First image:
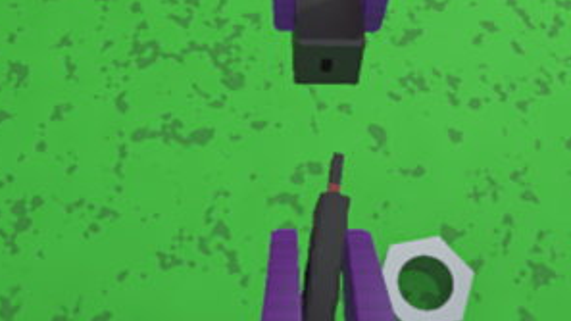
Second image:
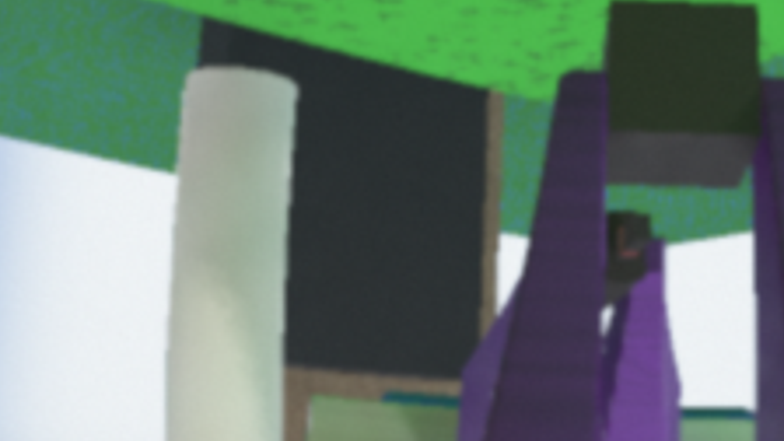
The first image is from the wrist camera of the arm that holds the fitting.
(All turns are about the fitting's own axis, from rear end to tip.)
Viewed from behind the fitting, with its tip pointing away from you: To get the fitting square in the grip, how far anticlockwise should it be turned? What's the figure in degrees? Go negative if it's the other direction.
5
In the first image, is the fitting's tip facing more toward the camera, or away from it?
Away
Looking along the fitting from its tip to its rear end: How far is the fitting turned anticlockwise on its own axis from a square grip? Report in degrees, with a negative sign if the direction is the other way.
5
